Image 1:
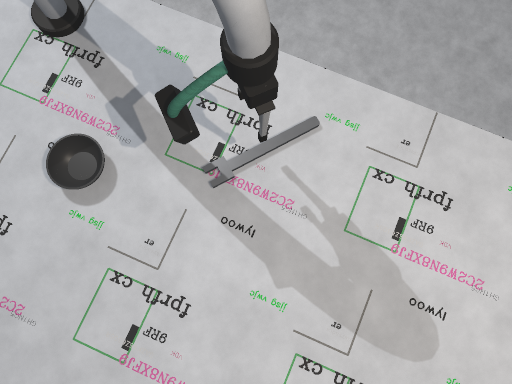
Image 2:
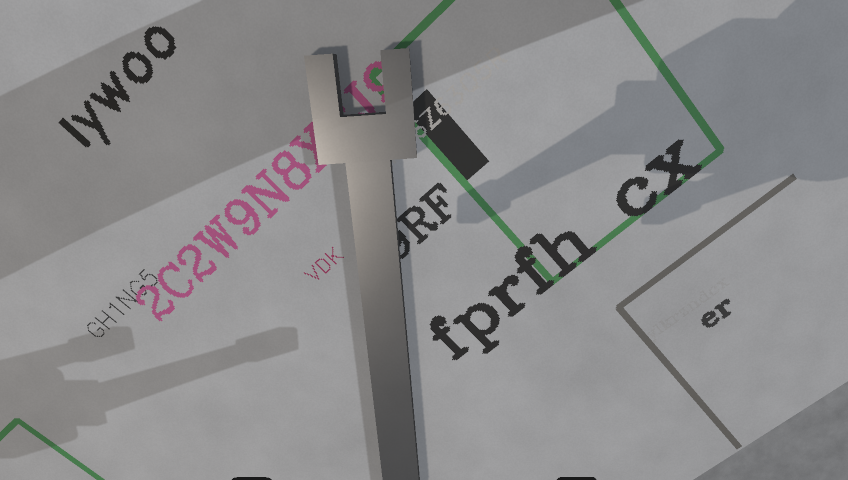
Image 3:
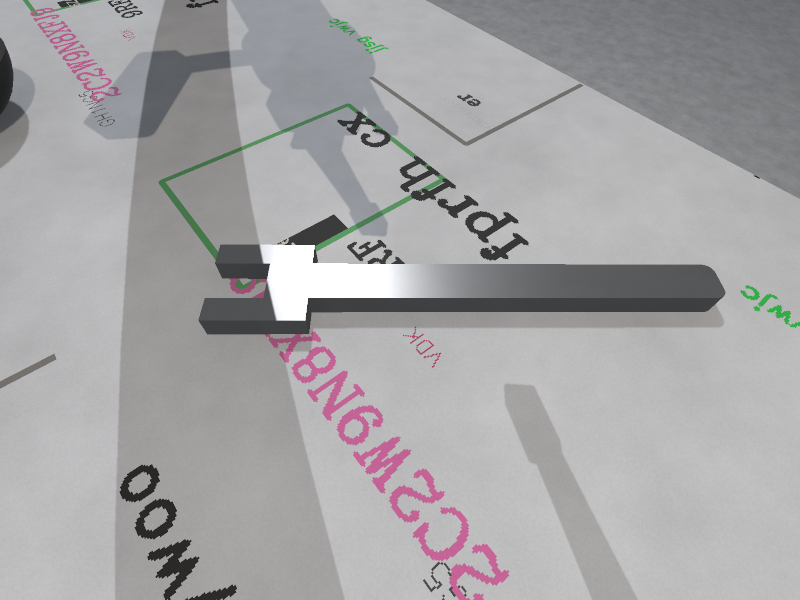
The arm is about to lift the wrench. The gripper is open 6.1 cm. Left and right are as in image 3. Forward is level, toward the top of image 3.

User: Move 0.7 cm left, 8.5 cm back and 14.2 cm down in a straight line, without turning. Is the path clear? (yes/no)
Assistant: no
